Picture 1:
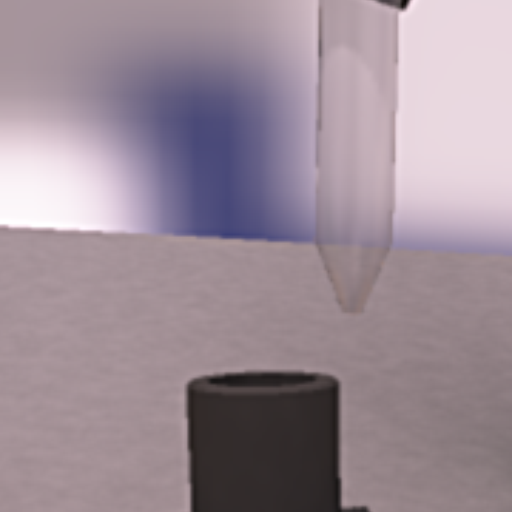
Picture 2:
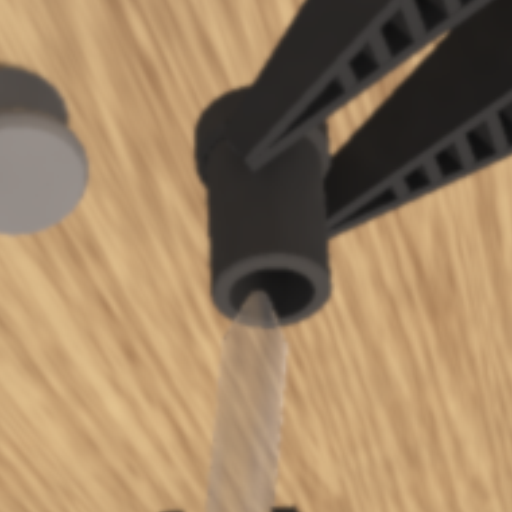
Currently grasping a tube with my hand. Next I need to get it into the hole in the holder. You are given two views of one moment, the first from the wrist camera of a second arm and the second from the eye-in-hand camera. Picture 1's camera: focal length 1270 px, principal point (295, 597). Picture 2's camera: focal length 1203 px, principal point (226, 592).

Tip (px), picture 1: (351, 313)
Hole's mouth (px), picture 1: (262, 379)
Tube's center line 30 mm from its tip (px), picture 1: (358, 21)
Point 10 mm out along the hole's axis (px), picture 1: (260, 288)
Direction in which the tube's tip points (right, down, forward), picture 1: [-0.02, 0.99, 0.17]
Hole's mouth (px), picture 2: (271, 294)
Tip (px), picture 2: (259, 295)
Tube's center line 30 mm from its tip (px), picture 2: (240, 501)
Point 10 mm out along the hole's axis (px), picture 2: (275, 354)
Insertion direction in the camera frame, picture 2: [-0.04, -0.93, 0.37]
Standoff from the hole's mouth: 7 mm
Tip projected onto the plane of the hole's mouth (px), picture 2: (256, 250)
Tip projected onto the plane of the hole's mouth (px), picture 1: (352, 379)
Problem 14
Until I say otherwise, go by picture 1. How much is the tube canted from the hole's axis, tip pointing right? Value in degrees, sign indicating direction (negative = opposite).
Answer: -2
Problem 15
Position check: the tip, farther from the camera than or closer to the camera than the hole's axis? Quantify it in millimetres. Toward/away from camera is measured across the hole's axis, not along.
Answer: Closer, 1 mm
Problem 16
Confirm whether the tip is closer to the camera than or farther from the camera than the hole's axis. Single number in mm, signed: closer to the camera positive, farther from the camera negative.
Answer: 1
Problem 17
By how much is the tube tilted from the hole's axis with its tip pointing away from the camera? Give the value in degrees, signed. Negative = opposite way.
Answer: -7
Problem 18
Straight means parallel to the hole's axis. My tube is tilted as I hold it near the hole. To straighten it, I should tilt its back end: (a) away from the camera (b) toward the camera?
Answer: b
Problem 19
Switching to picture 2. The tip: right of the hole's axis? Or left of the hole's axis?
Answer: Left
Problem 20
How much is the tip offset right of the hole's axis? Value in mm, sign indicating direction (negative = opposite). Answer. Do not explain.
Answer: -2
